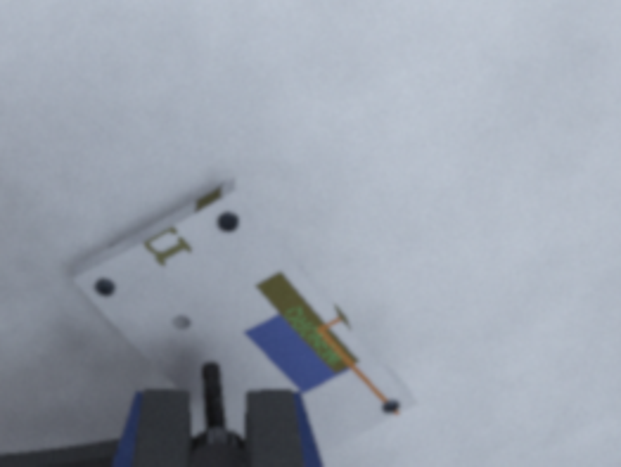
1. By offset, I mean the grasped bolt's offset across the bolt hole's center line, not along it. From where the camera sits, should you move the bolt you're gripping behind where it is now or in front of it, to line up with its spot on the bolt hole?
Behind

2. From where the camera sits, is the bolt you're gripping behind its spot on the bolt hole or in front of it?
In front

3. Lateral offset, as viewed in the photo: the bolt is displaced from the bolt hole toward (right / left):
Right

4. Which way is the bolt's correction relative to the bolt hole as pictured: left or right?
Left

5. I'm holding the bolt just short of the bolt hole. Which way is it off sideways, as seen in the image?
Right.

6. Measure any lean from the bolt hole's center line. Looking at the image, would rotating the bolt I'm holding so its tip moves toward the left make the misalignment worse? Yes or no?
Yes
